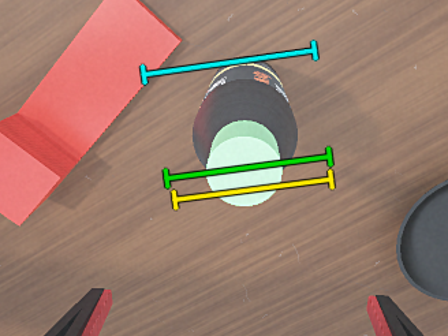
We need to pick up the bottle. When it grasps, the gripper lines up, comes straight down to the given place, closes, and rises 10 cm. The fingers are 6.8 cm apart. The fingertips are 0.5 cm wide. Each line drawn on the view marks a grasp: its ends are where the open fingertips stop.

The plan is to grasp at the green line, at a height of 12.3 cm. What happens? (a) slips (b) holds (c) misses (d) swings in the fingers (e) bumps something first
b
